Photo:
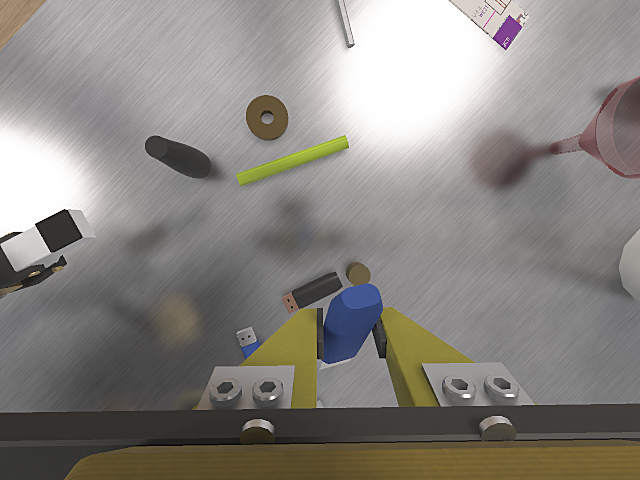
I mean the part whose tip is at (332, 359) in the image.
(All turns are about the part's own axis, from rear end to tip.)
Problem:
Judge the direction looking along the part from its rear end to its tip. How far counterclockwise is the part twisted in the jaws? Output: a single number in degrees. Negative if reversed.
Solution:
17
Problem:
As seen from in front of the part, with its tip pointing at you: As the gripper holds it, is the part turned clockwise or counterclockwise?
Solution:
Clockwise
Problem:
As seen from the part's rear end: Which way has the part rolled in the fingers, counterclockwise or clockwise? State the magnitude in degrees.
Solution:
17° counterclockwise
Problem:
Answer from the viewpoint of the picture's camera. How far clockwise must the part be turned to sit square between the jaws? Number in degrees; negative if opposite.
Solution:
17
